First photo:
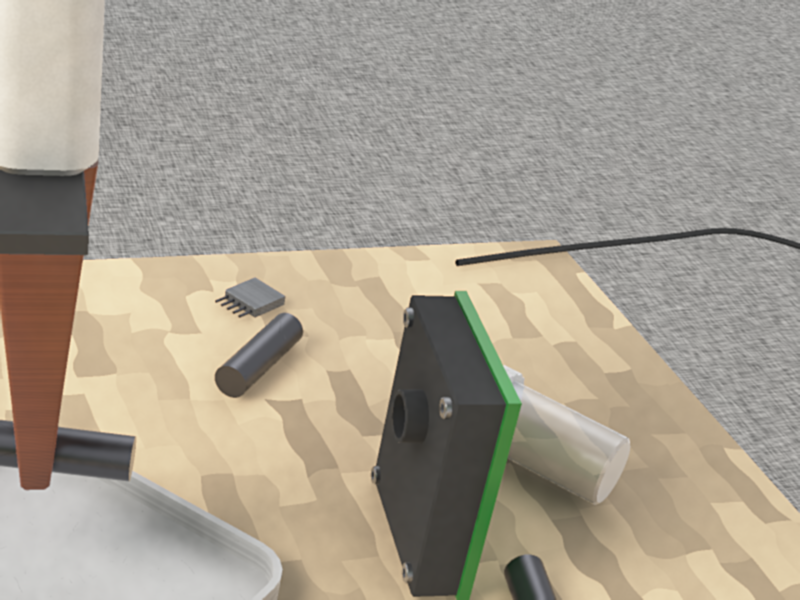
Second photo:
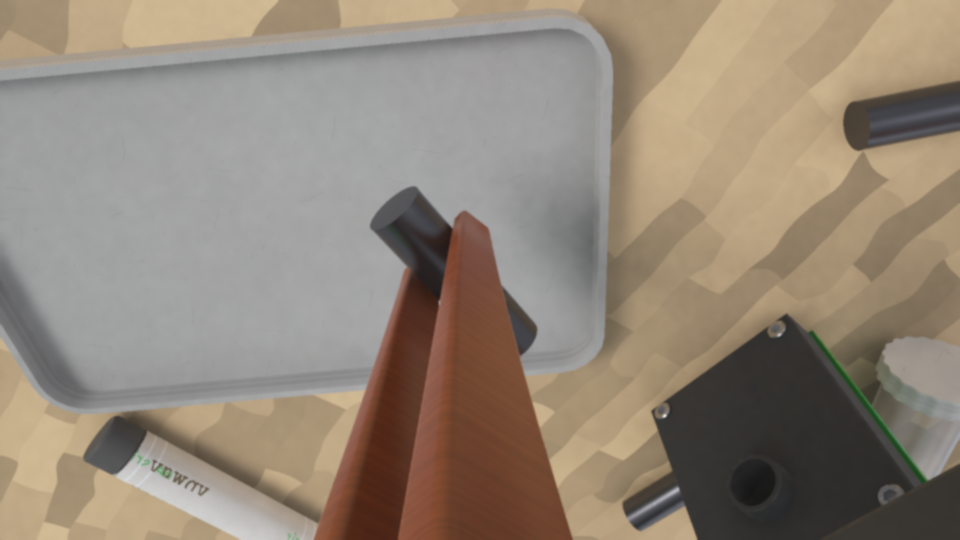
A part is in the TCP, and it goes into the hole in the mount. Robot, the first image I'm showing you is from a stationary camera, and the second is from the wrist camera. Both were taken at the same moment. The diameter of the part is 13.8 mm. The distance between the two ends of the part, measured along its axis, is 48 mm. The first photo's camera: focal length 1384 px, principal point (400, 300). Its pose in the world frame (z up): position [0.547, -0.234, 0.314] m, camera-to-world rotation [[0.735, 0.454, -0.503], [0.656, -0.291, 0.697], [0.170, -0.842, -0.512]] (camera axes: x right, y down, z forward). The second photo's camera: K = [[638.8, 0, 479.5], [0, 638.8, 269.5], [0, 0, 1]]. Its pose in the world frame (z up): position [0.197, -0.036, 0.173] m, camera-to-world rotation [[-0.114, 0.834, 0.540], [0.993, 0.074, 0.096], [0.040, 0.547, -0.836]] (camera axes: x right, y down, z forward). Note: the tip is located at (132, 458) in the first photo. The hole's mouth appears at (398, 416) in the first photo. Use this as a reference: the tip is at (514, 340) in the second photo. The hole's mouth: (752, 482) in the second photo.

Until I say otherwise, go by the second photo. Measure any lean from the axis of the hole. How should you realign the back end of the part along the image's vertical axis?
Tilt it down
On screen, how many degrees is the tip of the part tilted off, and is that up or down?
11°, down
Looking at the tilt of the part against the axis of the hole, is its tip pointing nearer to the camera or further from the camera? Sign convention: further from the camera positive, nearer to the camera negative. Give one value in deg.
5
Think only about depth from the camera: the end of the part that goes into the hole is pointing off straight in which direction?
Away from the camera
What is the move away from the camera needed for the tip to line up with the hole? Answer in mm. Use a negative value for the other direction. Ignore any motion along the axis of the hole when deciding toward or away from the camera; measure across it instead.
-12.1
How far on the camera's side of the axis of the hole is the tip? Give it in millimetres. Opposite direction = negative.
-12.1
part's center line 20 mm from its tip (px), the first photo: (65, 450)
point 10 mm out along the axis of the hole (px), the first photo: (368, 416)
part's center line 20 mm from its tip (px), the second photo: (468, 289)
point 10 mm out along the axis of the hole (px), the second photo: (732, 467)
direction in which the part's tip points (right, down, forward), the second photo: [0.59, 0.67, 0.46]
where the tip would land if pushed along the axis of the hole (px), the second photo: (713, 477)
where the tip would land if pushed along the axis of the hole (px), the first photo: (401, 456)
